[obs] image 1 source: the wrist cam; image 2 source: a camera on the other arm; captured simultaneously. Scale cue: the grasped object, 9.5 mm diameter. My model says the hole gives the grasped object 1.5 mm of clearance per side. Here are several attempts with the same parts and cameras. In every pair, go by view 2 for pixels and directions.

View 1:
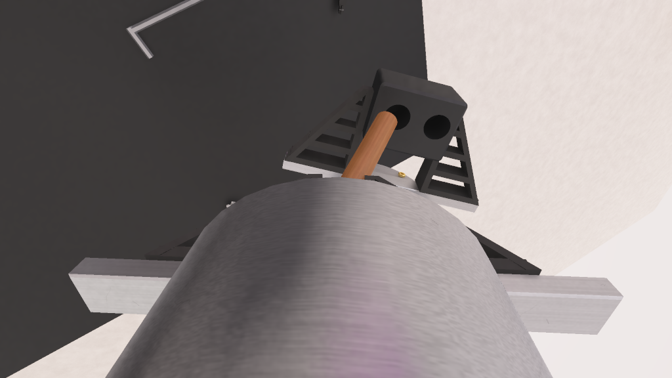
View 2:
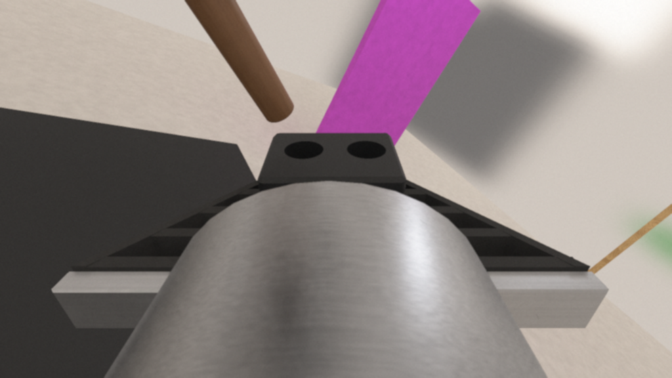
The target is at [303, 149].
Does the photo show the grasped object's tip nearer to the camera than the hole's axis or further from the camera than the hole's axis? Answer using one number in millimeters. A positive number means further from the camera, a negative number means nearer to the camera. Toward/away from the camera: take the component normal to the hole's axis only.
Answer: 2.8
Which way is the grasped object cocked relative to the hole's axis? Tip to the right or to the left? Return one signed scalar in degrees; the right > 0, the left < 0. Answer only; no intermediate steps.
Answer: 21
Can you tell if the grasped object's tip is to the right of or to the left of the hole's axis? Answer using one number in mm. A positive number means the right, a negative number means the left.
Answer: -6.5
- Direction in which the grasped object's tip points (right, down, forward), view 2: [0.30, 0.52, 0.80]
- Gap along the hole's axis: 12.1 mm

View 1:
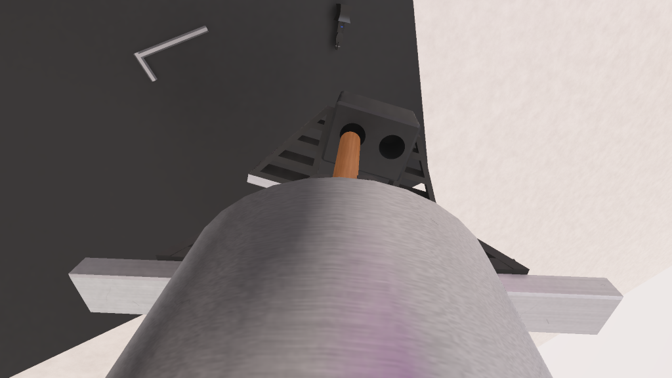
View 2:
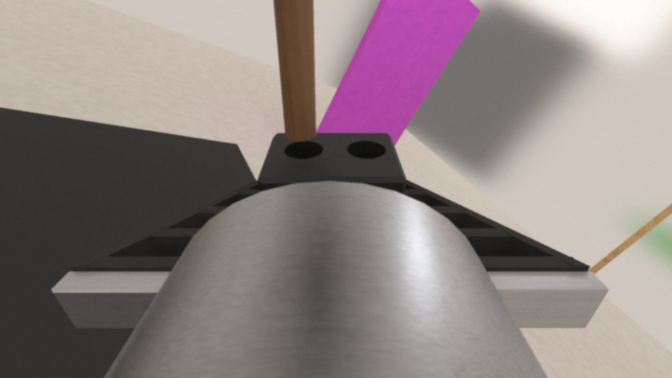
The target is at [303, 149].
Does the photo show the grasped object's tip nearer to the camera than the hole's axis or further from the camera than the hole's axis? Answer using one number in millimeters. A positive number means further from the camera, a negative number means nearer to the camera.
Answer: -0.8
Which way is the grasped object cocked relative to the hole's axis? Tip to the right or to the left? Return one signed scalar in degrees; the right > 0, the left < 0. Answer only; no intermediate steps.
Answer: -1
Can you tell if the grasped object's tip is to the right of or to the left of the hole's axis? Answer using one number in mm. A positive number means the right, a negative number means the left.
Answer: -0.7
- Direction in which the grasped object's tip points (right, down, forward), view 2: [-0.02, 0.79, 0.62]
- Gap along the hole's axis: 5.8 mm
